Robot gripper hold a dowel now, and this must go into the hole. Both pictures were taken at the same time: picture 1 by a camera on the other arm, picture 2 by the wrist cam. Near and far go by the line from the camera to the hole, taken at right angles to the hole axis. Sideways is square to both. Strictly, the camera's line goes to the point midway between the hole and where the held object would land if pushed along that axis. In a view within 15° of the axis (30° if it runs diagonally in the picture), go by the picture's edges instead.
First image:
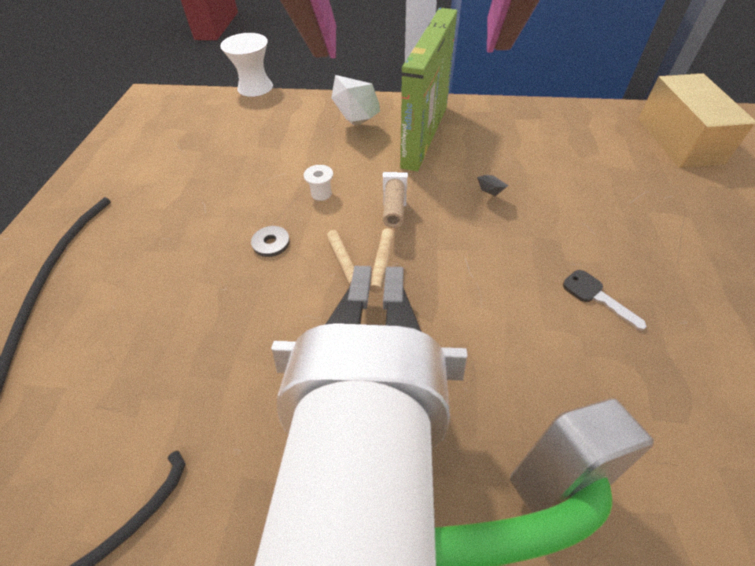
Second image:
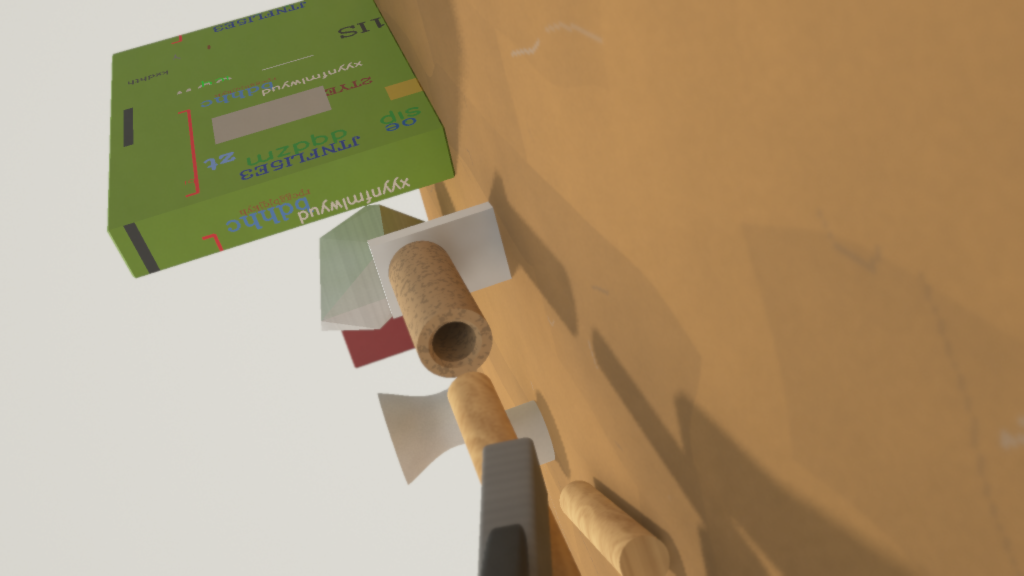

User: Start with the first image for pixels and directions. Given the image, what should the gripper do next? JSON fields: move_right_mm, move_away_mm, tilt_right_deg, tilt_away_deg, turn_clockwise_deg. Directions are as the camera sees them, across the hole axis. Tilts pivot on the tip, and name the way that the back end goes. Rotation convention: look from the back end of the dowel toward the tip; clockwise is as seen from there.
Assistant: {"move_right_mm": 3.0, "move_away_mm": 0.7, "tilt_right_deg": 7, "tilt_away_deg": 0, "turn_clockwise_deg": 0}
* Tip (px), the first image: (388, 233)
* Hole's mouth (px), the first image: (393, 220)
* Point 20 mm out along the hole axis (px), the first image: (392, 241)
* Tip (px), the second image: (470, 391)
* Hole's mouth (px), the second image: (455, 343)
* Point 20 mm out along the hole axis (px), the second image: (479, 395)
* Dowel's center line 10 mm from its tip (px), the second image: (484, 425)
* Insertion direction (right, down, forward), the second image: [-0.26, -0.38, 0.89]
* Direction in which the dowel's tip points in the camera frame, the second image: [-0.28, -0.48, 0.83]
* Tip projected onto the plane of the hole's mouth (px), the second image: (455, 358)
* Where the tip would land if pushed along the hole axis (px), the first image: (388, 219)
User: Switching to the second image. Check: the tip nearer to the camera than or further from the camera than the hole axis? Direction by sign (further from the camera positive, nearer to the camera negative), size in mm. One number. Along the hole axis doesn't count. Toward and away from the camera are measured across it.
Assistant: 3
